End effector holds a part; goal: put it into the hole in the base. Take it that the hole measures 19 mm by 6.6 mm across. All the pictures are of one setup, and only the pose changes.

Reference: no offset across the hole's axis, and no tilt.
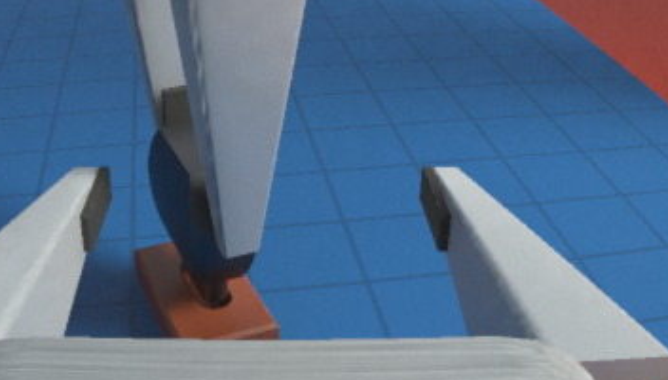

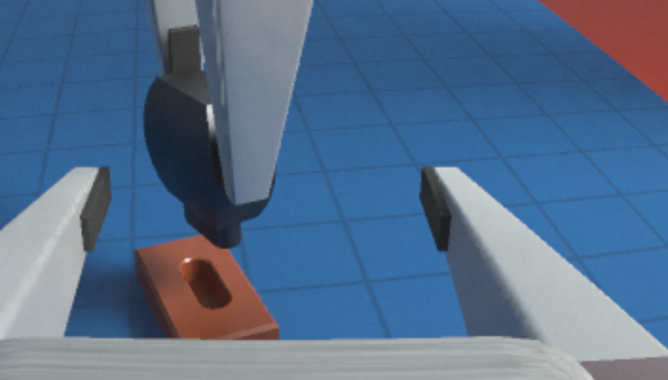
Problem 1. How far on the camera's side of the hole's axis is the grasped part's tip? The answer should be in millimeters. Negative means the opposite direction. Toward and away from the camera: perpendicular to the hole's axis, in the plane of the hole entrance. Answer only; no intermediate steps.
-0.9
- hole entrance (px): (204, 281)

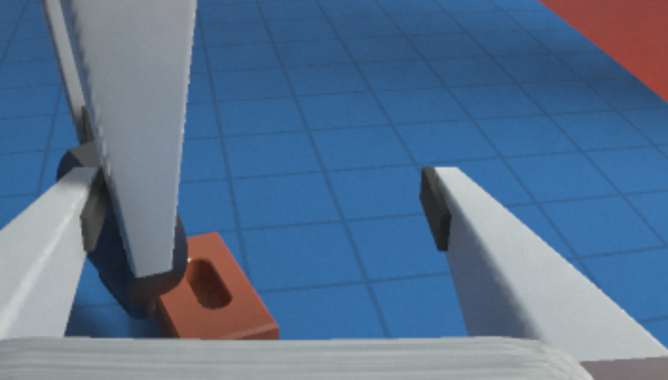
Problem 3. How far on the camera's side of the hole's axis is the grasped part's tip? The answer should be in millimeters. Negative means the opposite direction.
2.8
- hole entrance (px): (204, 281)

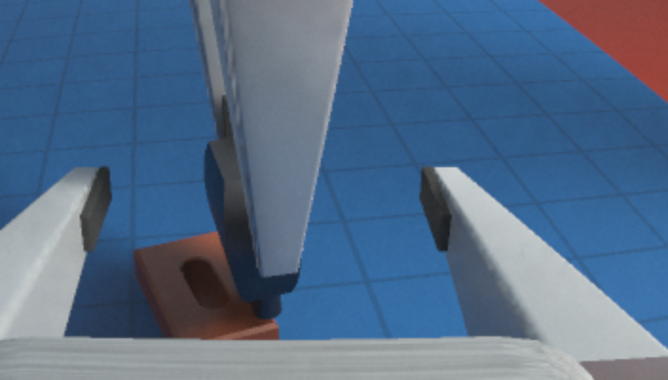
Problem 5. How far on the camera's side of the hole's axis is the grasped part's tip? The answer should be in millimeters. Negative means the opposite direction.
7.7
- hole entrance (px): (204, 281)

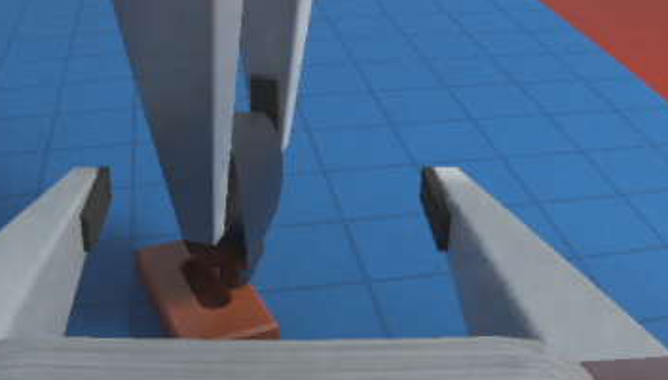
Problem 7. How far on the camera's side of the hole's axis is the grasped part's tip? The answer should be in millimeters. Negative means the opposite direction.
-3.1
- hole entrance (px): (204, 281)

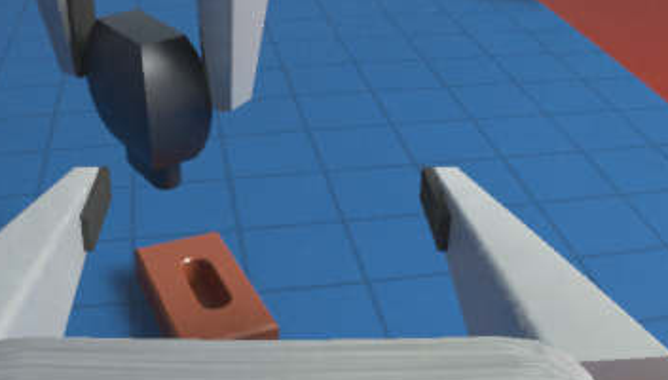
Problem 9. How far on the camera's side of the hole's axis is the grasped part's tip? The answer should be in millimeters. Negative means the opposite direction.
-7.4
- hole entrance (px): (204, 281)
